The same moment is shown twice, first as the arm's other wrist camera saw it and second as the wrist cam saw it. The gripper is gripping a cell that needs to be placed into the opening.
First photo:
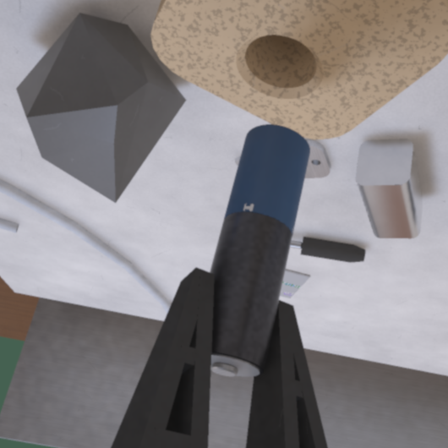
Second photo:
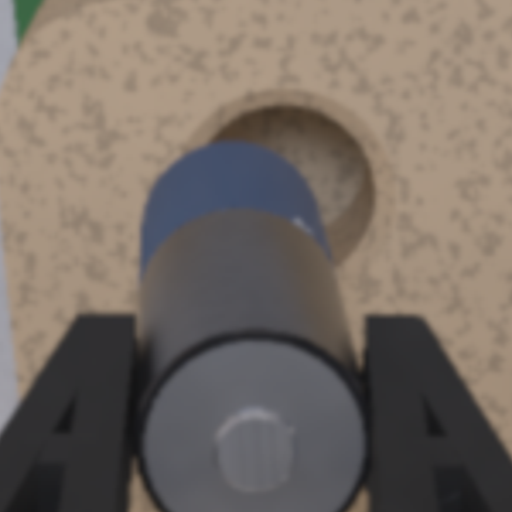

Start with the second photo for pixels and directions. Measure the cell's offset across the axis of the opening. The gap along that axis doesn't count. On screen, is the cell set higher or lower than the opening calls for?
higher
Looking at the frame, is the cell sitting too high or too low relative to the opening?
Too high
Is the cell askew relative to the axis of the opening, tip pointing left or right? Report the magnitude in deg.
2° left
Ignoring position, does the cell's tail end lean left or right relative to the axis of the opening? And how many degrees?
2° right
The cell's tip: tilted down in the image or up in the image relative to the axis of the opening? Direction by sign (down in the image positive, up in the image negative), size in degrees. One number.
0
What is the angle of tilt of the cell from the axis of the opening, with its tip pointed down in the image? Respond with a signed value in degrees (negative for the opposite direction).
0
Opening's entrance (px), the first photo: (279, 68)
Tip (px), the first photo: (278, 144)
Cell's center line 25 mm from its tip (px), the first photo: (253, 246)
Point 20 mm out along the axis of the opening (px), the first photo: (263, 144)
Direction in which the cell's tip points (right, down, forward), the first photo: [0.18, -0.91, 0.38]
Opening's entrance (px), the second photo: (283, 200)
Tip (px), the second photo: (230, 228)
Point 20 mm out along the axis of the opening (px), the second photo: (285, 262)
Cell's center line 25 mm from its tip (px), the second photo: (240, 321)
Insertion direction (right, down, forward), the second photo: [0.02, -0.31, 0.95]
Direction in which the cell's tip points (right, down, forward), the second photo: [-0.02, -0.32, 0.95]
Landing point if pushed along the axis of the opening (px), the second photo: (232, 178)
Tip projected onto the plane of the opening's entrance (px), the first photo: (290, 83)
